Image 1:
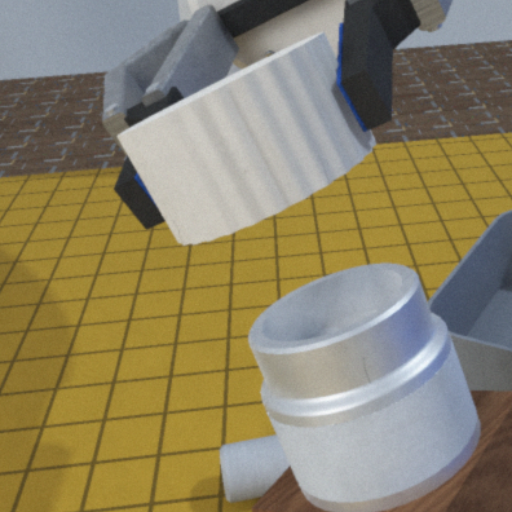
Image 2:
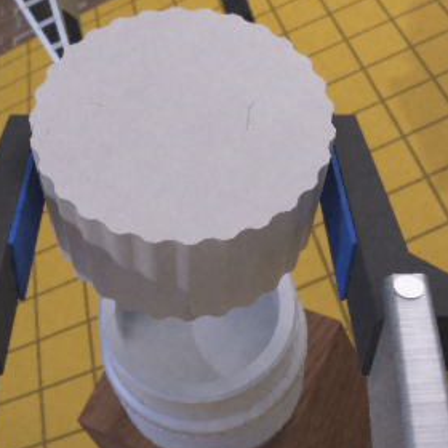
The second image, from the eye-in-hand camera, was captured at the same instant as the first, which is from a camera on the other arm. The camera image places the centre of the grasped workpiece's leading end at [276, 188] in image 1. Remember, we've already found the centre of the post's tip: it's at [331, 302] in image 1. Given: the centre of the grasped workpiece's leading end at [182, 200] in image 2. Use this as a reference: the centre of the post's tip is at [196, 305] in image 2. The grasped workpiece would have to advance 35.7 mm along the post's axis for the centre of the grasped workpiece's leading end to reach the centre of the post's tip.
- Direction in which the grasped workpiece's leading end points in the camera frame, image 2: [0.00, 0.60, 0.80]
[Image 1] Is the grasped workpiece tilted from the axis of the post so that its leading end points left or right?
Right
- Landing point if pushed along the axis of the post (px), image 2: [197, 278]
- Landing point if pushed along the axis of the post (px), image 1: [326, 314]
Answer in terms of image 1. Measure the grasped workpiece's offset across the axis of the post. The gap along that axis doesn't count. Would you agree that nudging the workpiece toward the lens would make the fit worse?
Yes
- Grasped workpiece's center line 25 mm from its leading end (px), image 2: [182, 124]
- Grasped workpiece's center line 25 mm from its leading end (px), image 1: [228, 97]
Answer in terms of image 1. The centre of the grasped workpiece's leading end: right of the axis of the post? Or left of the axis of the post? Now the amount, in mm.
Left, 2 mm
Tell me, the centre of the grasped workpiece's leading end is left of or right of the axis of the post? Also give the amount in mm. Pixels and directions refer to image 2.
Right, 1 mm
